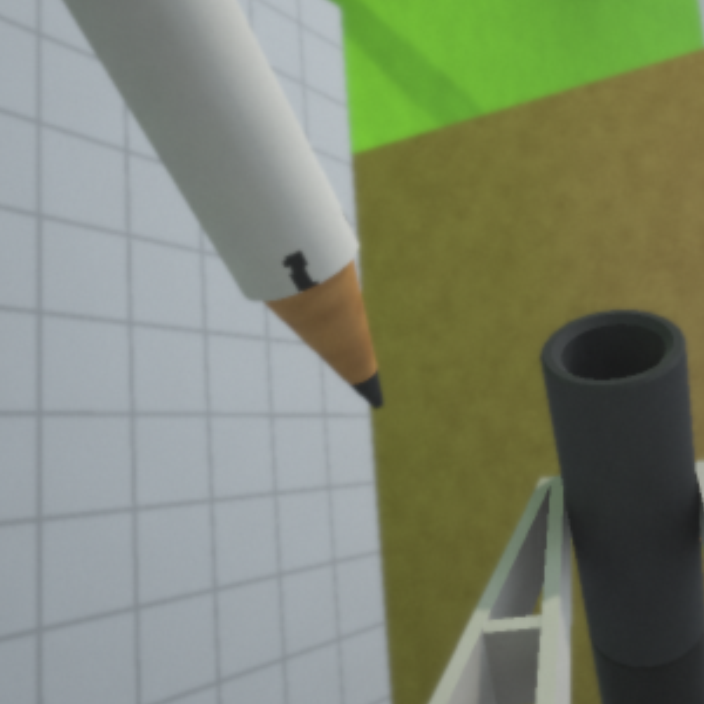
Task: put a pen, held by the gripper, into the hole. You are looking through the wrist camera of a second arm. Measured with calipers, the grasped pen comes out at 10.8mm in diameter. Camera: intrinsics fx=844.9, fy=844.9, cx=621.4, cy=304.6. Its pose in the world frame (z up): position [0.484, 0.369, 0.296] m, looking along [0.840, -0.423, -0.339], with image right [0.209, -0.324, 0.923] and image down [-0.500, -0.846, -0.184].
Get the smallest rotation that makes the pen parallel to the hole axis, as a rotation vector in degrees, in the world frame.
[9, 1, -5]
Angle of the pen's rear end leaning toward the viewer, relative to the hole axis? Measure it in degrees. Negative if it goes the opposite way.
+1
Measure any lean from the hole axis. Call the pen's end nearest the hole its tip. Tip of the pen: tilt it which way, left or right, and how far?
10° to the left
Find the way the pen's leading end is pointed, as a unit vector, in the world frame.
[0.09, -0.99, -0.08]
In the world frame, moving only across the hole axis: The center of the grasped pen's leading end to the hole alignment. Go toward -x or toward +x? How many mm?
+x, 13 mm
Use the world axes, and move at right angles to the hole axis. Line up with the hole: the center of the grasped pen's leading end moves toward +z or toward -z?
+z
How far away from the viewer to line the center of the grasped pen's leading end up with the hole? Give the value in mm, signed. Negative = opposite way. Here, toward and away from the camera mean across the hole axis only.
+2
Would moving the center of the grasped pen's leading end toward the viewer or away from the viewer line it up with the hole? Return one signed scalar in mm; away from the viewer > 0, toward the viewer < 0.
+2
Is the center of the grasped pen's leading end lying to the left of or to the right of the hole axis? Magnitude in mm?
Left, 24 mm
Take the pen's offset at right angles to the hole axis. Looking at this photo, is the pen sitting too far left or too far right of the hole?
It's sitting too far left.
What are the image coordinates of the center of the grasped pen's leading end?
[378, 405]
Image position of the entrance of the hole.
[612, 344]
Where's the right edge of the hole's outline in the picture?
[663, 333]
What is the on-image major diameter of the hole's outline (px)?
106 px
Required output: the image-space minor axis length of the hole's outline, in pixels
56 px
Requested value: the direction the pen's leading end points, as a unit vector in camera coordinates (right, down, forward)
[0.27, 0.81, 0.52]
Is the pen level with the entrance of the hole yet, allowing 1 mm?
Yes
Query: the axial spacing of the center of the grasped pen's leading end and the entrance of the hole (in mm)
0 mm
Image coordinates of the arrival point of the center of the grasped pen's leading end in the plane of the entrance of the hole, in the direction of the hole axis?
[379, 407]
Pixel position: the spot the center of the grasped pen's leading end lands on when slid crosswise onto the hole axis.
[612, 343]
